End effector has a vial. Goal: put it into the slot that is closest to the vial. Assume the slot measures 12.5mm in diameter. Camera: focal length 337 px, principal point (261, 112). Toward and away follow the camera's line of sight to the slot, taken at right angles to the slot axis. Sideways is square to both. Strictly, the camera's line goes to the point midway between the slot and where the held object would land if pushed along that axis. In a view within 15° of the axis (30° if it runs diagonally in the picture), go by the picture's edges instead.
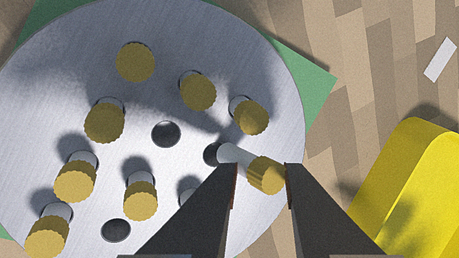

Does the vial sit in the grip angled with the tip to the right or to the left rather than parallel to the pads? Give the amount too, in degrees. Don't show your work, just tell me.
38 degrees left
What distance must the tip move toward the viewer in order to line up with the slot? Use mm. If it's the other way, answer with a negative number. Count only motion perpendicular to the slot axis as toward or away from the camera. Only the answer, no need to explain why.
-0.2
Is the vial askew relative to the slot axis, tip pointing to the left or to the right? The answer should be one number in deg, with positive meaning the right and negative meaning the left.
-19
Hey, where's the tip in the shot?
(225, 152)
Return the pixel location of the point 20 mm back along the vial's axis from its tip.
(249, 165)
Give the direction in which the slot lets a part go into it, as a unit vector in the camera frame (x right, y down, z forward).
[-0.32, -0.28, 0.90]
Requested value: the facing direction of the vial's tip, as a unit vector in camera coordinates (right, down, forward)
[-0.62, -0.20, 0.76]
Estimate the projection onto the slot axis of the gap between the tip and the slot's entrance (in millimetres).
3.6
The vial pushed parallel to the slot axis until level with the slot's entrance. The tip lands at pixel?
(223, 150)
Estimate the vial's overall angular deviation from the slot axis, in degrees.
20
